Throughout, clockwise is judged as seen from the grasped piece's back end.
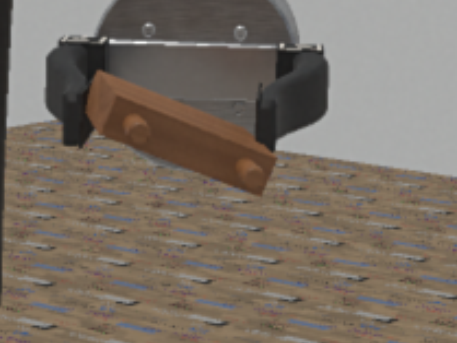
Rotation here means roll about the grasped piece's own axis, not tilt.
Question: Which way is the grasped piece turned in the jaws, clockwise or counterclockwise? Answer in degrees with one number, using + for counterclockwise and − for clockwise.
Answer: 21
